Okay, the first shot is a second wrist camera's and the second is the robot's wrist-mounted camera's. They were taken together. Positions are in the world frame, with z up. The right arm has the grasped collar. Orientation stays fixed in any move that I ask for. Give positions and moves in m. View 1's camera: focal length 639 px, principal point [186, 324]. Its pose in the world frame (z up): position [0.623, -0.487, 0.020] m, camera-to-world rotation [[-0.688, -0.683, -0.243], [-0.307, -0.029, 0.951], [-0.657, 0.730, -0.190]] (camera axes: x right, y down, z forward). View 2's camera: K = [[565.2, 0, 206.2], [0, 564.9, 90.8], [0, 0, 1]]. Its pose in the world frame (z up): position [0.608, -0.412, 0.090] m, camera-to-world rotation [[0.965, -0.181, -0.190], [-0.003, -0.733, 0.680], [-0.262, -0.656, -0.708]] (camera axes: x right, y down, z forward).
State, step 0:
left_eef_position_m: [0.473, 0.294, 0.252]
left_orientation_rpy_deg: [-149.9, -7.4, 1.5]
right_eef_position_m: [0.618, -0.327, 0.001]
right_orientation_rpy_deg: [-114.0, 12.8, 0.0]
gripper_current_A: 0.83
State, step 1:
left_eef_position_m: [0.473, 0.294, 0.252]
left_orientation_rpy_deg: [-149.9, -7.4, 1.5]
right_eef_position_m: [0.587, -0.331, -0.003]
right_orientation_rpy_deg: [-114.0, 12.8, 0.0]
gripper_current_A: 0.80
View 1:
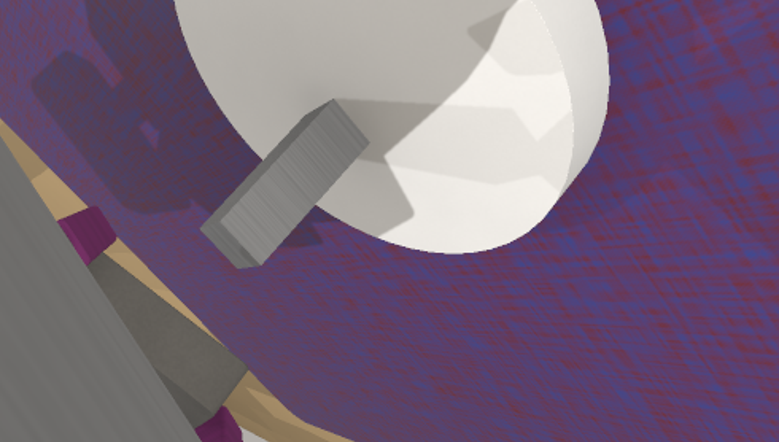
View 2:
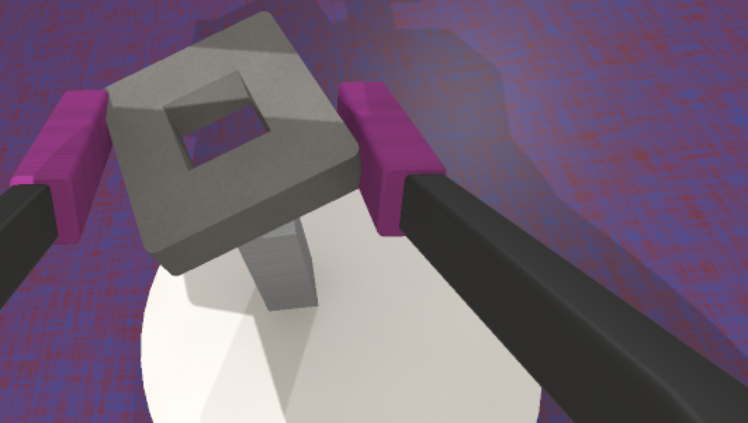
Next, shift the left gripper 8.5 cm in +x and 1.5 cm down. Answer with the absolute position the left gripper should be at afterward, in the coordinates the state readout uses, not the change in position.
[0.558, 0.294, 0.237]
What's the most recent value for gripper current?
0.80 A
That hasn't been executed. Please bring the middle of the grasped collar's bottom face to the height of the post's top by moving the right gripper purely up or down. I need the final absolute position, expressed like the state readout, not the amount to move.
[0.587, -0.331, -0.029]
